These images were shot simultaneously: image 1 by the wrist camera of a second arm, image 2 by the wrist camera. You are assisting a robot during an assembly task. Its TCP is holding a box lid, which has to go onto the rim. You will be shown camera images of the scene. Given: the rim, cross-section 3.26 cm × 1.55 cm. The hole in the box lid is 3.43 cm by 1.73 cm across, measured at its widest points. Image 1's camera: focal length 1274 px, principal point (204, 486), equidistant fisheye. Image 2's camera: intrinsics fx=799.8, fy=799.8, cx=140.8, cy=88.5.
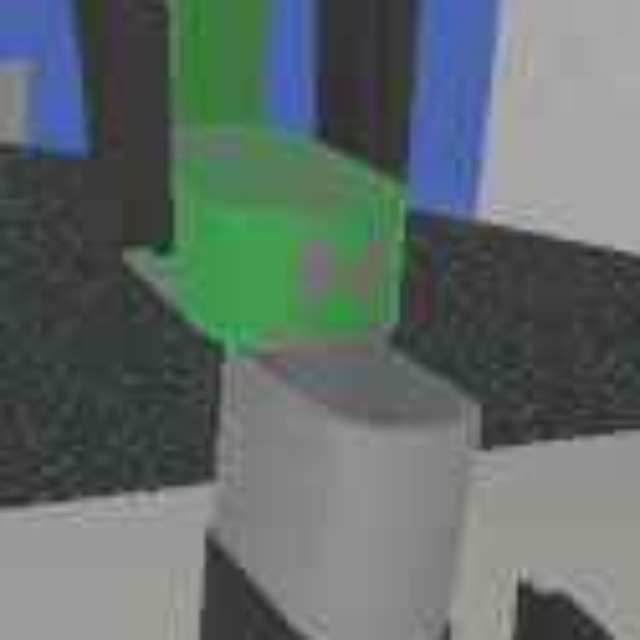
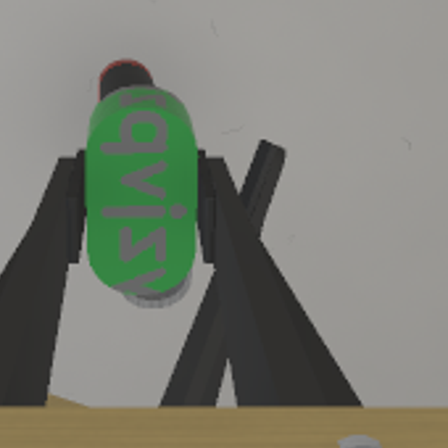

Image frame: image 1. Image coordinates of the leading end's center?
(253, 286)
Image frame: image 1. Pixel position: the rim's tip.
(346, 368)
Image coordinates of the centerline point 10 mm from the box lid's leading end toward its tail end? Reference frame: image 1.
(257, 191)
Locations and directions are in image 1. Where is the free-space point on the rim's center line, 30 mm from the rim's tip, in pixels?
(378, 46)
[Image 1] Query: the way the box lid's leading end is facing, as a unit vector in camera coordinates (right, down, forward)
[-0.03, 0.88, 0.47]
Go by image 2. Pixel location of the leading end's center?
(140, 175)
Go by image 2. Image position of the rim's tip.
(154, 237)
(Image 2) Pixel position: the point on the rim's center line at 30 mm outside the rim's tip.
(172, 312)
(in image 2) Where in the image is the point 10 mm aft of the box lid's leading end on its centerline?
(141, 197)
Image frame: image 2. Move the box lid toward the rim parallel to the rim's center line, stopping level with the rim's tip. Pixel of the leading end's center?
(138, 168)
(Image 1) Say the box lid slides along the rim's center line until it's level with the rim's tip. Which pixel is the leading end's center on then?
(250, 323)
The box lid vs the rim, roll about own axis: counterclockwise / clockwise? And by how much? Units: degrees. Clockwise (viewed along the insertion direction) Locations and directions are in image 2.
0 deg
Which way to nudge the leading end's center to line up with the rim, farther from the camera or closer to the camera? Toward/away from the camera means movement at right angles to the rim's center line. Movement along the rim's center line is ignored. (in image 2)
Farther
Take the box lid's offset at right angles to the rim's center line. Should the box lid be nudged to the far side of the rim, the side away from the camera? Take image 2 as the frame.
Yes
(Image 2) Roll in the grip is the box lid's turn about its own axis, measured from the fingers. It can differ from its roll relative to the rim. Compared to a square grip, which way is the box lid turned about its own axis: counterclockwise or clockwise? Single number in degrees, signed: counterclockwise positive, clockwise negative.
0
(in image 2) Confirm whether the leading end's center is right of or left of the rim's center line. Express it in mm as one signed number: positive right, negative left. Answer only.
-0.1
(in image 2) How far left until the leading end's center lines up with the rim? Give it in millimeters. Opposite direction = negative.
-0.1
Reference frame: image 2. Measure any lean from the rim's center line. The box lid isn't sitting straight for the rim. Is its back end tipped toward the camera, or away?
Away
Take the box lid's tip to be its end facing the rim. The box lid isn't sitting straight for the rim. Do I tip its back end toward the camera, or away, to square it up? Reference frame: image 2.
Toward
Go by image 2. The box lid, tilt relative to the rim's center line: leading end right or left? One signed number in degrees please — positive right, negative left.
4
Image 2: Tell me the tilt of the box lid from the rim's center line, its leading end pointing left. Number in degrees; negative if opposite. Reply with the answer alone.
-4
